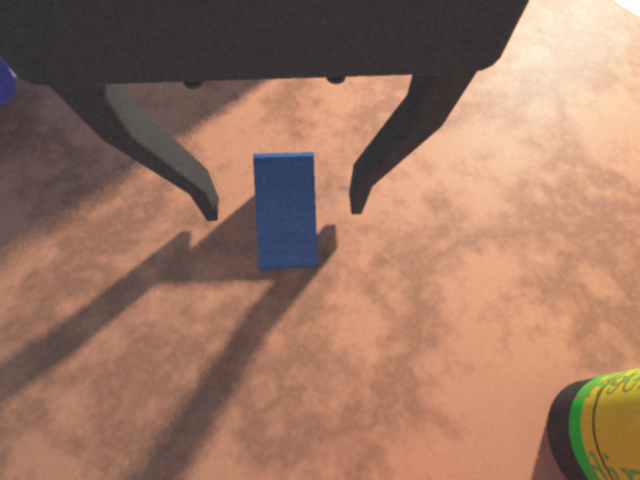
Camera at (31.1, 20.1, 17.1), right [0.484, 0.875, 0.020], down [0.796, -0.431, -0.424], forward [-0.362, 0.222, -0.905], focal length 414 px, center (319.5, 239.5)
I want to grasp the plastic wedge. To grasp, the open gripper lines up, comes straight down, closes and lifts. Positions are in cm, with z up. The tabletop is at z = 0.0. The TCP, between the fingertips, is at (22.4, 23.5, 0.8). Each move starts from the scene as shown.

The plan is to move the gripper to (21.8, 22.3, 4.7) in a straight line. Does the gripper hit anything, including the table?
No

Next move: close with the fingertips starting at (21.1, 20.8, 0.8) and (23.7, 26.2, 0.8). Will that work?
Yes.

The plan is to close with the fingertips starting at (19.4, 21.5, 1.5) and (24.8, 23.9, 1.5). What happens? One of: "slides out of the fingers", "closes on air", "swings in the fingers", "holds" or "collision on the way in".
slides out of the fingers

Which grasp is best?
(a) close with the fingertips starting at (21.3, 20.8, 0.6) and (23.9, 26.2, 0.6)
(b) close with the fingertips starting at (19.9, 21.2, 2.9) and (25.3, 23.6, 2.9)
(a)

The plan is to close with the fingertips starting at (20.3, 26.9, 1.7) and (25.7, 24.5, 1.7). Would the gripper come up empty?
Yes.

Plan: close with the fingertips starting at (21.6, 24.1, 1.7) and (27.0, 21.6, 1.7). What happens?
A finger hits the plastic wedge on the way in.

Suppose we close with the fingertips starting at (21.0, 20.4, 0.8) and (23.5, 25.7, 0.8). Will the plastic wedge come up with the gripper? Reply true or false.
true

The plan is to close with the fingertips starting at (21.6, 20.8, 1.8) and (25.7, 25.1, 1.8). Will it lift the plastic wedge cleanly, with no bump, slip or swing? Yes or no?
No

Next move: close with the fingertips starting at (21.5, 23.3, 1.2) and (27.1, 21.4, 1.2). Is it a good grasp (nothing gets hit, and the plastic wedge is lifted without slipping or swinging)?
No.
